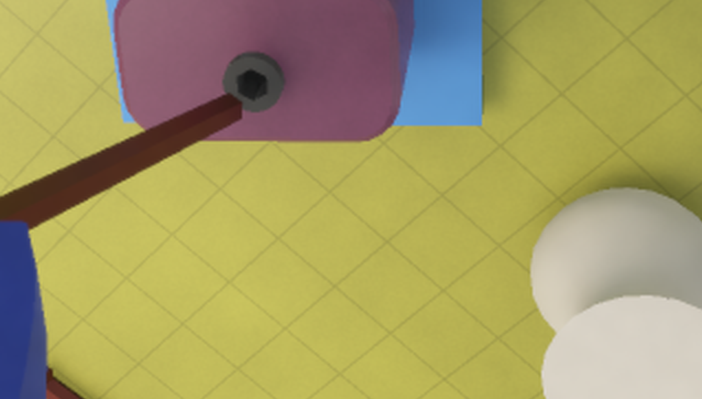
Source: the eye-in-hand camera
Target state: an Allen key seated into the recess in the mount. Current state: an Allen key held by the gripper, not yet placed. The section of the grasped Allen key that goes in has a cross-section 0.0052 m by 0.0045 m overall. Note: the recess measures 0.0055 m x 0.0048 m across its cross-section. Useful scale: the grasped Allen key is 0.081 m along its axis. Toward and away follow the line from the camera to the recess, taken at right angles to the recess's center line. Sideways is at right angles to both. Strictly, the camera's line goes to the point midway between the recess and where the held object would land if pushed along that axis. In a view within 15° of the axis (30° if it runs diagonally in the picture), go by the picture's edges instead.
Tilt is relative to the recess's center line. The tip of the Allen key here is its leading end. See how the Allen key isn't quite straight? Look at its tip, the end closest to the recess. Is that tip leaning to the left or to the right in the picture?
Right
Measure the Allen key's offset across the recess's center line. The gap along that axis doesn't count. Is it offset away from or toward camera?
Away
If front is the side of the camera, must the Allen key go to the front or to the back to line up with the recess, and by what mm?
To the front, 3.1 mm.
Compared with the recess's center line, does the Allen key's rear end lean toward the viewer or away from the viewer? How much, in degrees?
9 degrees toward
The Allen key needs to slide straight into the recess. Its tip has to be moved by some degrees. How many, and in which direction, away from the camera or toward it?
9 degrees, toward the camera.
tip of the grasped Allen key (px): [229, 108]
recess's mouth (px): [252, 85]
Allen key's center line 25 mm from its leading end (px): [155, 144]
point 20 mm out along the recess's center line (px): [223, 145]
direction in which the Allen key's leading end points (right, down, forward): [0.31, -0.15, 0.94]
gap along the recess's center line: 4.3 mm
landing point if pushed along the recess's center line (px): [235, 96]
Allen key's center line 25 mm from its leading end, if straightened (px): [188, 191]
